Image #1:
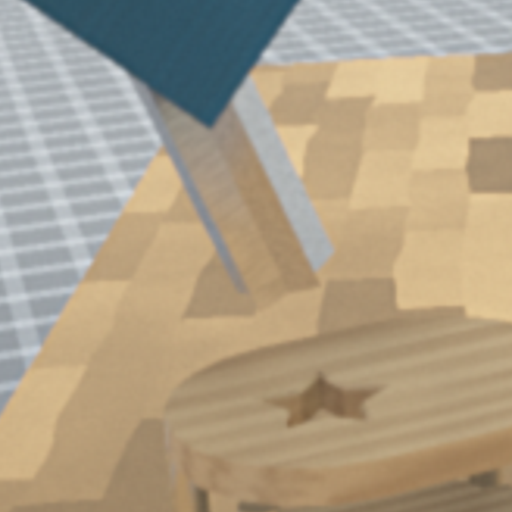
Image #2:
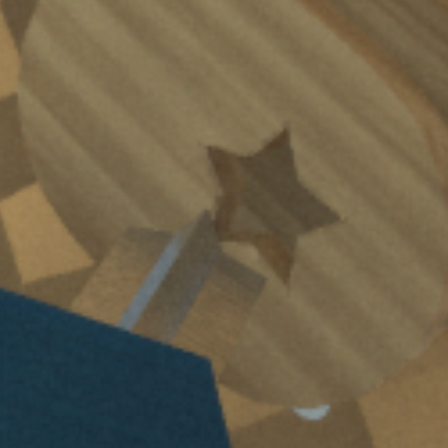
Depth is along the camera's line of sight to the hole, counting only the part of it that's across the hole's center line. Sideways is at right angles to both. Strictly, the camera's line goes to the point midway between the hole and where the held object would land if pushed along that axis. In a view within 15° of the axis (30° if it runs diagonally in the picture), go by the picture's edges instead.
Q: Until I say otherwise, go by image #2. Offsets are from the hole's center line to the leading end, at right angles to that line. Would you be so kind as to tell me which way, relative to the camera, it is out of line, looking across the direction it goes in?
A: Toward the camera
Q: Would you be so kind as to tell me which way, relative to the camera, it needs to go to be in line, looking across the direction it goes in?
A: Away from the camera
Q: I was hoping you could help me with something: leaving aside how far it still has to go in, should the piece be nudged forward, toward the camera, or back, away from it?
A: back
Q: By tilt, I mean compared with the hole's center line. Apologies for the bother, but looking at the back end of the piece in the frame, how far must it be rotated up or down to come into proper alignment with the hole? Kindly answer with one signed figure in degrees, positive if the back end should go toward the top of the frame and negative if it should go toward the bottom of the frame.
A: +18.6°
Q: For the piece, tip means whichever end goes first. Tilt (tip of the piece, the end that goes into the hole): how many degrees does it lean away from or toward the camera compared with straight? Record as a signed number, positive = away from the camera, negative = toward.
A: 8.3°
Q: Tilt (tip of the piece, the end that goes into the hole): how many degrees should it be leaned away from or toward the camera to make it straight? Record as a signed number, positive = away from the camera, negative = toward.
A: -8.3°
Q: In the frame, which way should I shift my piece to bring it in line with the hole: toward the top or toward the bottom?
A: top
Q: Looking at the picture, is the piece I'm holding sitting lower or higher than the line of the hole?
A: lower
